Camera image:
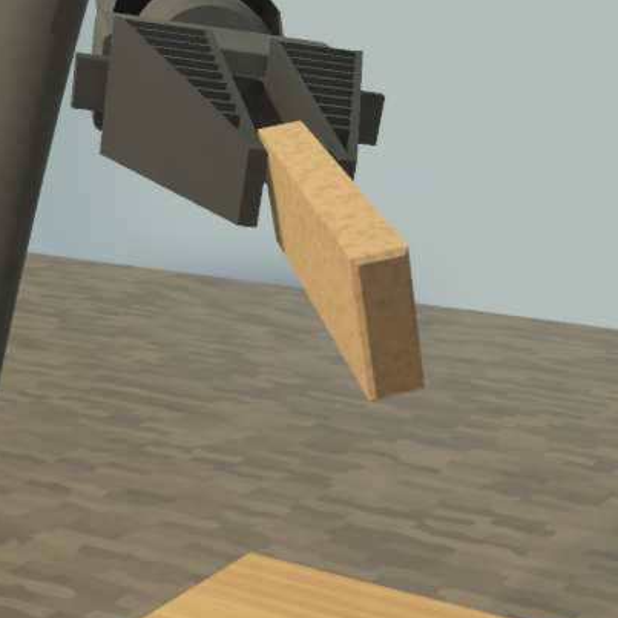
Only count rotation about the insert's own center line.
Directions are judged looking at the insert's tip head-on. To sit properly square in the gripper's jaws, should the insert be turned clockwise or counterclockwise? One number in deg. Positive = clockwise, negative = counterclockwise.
19
